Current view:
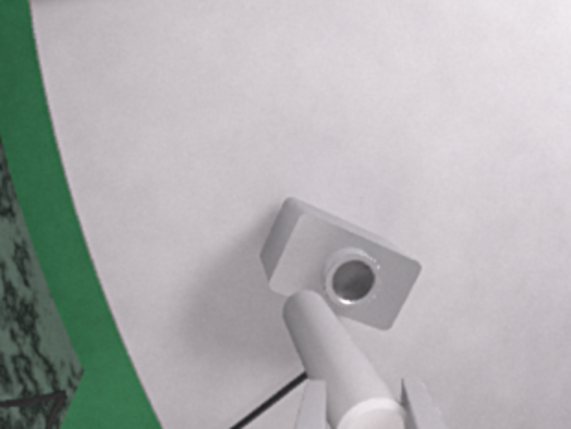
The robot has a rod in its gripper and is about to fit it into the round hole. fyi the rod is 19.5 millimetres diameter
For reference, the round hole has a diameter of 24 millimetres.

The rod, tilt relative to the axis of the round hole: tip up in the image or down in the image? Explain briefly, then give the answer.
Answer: Tip at (303, 310)
50 mm back along its center line: (331, 359)
If it were straight, that would be at (331, 367)
The difference has a component of 7.7 px up in the image
At about 2.52 px/mm, that's 7.7 / 2.52 = 3.1 mm
Its tail end leans asin(3.1 / 50) = 4° that way, so its tip points down in the image
Final answer: Down
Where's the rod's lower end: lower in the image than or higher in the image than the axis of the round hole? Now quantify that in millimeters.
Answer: Higher, 6.3 mm
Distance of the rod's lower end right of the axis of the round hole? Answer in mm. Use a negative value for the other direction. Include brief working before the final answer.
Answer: Tip at (303, 310), round hole at (353, 281)
Gap along the axis ≈ 45.0 mm
Pushed straight in, it lands at (287, 276)
Its miss has a component of 66.1 px left
Scale that way ≈ 1.82 px/mm
Offset = 66.1 / 1.82 = 36.3 mm
Final answer: -36.3
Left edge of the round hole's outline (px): (332, 283)
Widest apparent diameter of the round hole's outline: 44 px
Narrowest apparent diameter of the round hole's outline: 39 px
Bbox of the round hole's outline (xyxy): [332, 261, 374, 302]
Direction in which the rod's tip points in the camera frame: [-0.25, -0.22, 0.94]
